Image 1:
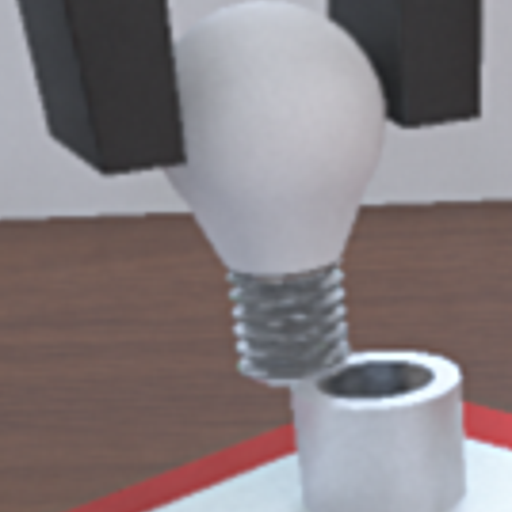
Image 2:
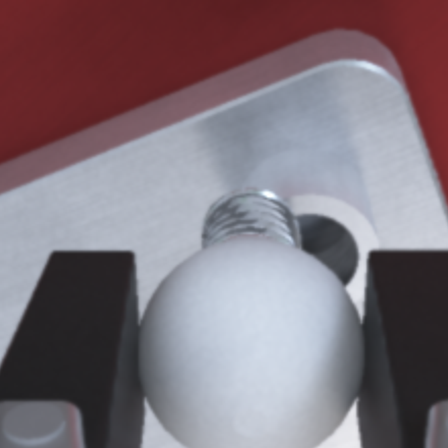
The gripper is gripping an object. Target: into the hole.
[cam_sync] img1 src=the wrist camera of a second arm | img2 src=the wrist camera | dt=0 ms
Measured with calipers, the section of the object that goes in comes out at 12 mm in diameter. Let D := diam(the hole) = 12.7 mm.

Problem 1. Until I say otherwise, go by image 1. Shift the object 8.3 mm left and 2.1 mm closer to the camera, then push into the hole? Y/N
No. That move goes the wrong way. Shift the object 8.3 mm right and 2.1 mm closer to the camera. Then push it straight in.
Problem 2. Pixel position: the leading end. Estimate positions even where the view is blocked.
x=295, y=367
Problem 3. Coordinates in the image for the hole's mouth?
x=375, y=379
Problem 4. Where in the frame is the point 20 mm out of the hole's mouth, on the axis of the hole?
x=359, y=193
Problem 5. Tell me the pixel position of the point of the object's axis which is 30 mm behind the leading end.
x=264, y=83
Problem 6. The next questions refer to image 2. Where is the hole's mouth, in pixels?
x=307, y=259
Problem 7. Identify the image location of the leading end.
x=250, y=230
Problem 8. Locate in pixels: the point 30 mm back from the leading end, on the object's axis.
x=250, y=375
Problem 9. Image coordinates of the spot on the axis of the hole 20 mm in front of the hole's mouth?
x=316, y=350
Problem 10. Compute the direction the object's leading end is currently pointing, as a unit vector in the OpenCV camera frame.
[0.02, -0.59, 0.80]
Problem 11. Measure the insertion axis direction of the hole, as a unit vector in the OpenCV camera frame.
[0.01, -0.59, 0.80]
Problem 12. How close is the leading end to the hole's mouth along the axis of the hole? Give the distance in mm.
1.3 mm
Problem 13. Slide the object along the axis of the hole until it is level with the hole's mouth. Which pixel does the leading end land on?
x=250, y=225
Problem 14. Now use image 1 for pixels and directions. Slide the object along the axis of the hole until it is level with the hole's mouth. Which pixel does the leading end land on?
x=296, y=379
